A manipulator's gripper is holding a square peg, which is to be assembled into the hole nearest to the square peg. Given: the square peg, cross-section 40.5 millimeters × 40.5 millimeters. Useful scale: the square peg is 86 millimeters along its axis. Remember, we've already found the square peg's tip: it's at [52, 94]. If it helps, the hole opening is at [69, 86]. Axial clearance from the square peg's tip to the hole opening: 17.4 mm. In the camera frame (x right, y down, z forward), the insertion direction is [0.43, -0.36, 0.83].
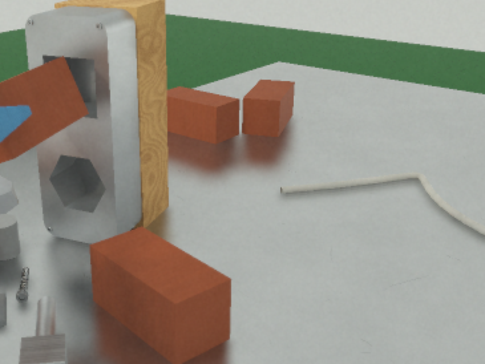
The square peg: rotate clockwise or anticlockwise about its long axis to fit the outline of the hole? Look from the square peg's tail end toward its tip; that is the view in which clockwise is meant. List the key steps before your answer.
Across its tip, its midline runs from [40, 65] to [65, 121]
Matched to the hole, that would run from [49, 64] to [55, 122]
So it's rolled about 23° anticlockwise
So: Clockwise

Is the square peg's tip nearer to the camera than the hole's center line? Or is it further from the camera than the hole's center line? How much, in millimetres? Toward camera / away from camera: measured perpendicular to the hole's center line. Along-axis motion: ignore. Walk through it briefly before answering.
Tip at [52, 94], hole at [69, 86]
Gap along the axis ≈ 17.4 mm
Pushed straight in, it lands at [66, 87]
Its miss has a component of 3.1 px further from the camera
Scale that way ≈ 1.17 px/mm
Offset = 3.1 / 1.17 = 2.6 mm
So: Further, 2.6 mm

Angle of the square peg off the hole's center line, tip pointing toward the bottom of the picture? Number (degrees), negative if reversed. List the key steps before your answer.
Tip at [52, 94]
20 mm back along its center line: [36, 102]
If it were straight, that would be at [35, 101]
The difference has a component of 1.1 px toward the bottom of the picture
At about 1.58 px/mm, that's 1.1 / 1.58 = 0.7 mm
Its tail end leans asin(0.7 / 20) = 2° that way, so its tip points toward the top of the picture
So: -2
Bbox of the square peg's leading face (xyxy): [17, 55, 88, 129]
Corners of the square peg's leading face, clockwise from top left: [17, 75], [63, 55], [88, 113], [42, 129]
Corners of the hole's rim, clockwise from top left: [42, 55], [93, 59], [97, 118], [47, 112]
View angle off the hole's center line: 36°
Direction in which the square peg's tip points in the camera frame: [0.39, -0.38, 0.84]
